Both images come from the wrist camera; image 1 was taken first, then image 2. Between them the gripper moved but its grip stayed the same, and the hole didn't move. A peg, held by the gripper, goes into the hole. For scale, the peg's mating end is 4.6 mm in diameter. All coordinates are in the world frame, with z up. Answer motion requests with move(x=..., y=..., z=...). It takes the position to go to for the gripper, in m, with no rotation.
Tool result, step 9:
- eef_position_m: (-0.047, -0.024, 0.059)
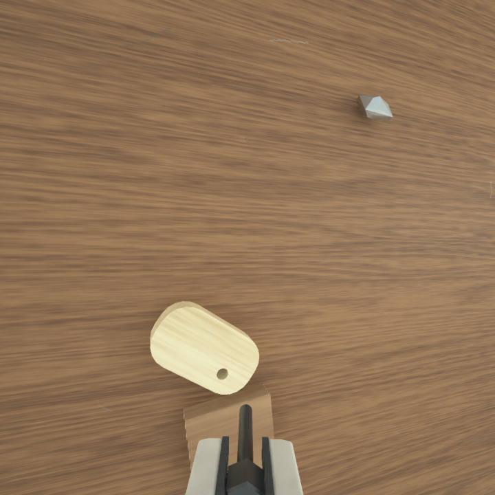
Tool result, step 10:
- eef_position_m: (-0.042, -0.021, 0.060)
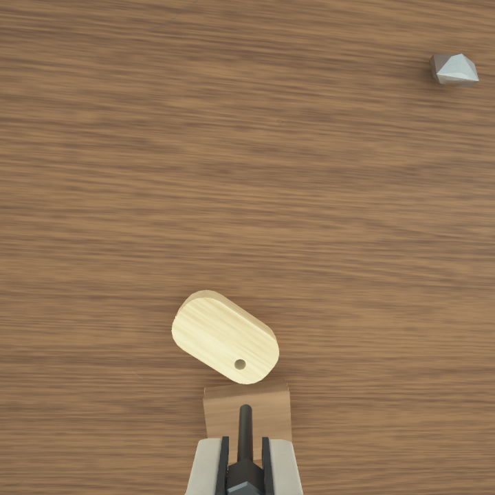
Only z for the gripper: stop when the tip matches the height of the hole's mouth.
move(x=-0.042, y=-0.021, z=0.029)

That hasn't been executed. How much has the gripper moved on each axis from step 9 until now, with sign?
(0.005, 0.003, 0.001)

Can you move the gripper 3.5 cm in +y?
move(x=-0.042, y=0.014, z=0.060)
